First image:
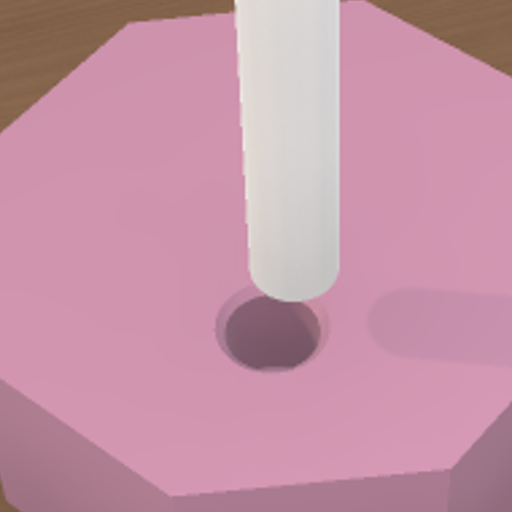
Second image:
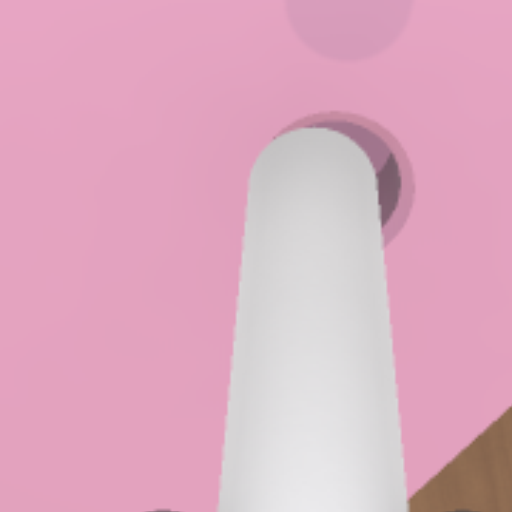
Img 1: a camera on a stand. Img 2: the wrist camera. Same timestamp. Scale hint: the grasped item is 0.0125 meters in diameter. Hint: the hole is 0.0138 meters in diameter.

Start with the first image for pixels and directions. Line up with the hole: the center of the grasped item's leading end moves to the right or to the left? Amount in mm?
3.4 mm left

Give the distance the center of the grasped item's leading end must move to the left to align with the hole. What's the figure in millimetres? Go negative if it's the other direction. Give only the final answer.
3.4

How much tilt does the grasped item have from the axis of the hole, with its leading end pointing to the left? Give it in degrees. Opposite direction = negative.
0

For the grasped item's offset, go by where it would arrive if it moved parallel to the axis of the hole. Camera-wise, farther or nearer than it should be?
Farther
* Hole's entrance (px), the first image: (272, 326)
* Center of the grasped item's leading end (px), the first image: (294, 266)
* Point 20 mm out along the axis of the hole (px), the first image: (268, 236)
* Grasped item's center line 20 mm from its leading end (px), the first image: (291, 170)
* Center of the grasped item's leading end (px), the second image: (312, 189)
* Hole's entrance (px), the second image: (334, 188)
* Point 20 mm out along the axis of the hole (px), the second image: (336, 258)
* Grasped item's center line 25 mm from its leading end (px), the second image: (312, 283)
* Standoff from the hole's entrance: 10.4 mm
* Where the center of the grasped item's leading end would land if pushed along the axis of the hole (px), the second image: (312, 156)
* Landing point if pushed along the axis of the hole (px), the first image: (295, 312)

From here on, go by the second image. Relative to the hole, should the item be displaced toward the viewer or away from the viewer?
Away from the viewer

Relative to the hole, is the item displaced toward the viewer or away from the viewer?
Toward the viewer
